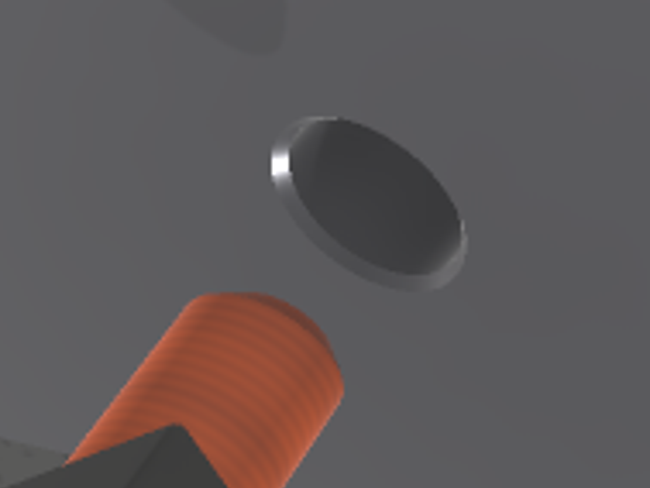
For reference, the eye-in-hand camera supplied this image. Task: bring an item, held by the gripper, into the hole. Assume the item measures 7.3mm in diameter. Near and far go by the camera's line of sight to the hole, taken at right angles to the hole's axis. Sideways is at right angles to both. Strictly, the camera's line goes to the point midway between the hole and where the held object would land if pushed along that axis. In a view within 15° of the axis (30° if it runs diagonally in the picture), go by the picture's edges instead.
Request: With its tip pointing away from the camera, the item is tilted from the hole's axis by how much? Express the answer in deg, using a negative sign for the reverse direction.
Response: -2
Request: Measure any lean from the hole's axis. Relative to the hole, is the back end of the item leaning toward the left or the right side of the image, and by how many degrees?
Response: Toward the right side, 5 degrees
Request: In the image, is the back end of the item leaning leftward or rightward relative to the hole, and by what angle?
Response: Rightward, 5°
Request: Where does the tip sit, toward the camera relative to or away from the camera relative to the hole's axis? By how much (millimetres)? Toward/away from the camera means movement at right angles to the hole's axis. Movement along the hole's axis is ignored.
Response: 0.4 mm away
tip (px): (278, 334)
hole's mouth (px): (367, 206)
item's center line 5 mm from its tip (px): (207, 432)
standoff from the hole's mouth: 7.0 mm
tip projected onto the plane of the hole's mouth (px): (376, 221)
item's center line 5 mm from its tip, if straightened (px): (199, 424)
